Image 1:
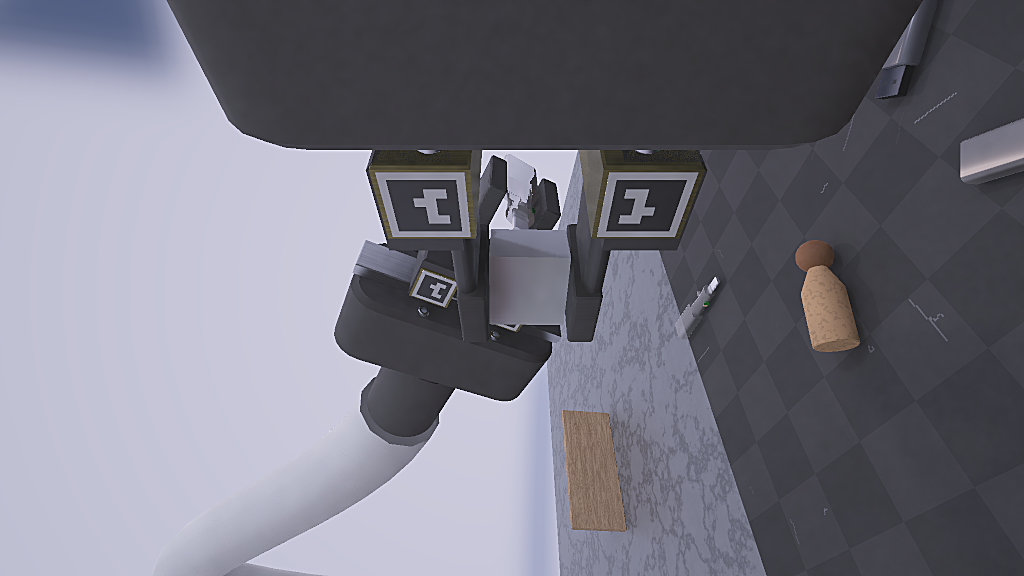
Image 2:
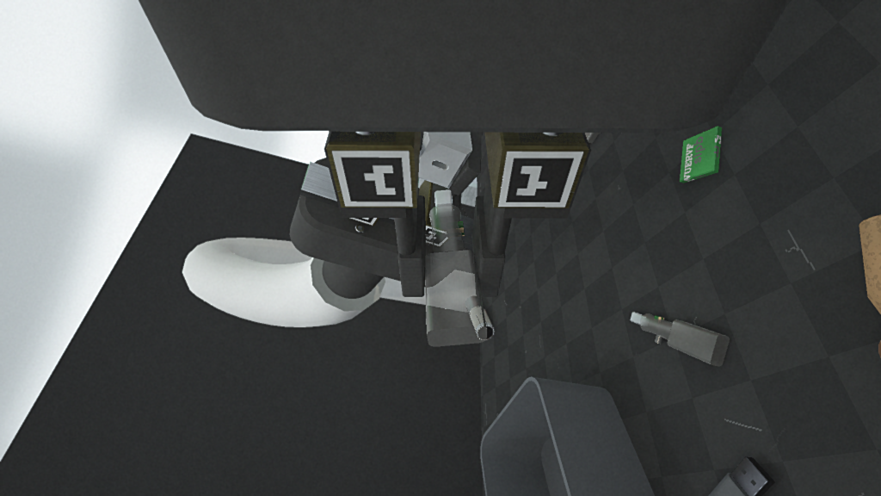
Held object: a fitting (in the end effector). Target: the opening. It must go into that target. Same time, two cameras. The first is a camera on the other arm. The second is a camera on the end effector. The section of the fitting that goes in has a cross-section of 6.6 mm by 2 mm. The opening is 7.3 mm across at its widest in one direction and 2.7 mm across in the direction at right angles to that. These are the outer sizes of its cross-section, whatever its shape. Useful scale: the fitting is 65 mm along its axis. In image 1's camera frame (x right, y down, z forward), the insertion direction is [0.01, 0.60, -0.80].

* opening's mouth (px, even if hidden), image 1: [528, 259]
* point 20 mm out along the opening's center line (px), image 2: [441, 195]
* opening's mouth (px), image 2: [440, 165]
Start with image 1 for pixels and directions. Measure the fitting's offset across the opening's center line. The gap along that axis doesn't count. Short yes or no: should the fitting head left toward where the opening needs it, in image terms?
No
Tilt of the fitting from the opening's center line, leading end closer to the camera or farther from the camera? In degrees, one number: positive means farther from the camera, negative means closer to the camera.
-4
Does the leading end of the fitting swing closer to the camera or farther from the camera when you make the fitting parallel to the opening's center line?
farther
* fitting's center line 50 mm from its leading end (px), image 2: [452, 292]
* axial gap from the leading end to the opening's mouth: 24.3 mm
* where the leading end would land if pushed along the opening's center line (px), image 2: [441, 155]
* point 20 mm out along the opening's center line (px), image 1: [527, 226]
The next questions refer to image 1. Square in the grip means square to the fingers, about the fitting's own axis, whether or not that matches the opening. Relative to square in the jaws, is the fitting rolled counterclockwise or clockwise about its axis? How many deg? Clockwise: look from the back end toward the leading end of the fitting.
counterclockwise, 4°
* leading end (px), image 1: [520, 232]
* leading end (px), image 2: [442, 192]
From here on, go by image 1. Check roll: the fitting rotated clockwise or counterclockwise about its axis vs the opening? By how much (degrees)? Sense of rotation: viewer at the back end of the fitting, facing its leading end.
counterclockwise, 29°
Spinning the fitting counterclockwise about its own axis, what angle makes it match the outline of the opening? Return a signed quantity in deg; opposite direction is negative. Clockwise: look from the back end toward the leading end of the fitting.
-29
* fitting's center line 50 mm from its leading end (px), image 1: [518, 180]
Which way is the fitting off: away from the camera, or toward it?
away
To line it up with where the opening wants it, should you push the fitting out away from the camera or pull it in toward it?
Pull in
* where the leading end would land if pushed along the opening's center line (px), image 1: [522, 272]
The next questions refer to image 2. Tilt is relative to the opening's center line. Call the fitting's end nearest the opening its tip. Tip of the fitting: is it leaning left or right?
Left.
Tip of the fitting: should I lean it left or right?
Right.
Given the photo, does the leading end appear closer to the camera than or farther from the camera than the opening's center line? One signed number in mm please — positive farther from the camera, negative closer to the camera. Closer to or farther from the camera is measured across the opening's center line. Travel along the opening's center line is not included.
-5.0
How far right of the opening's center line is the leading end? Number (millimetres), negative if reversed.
0.5
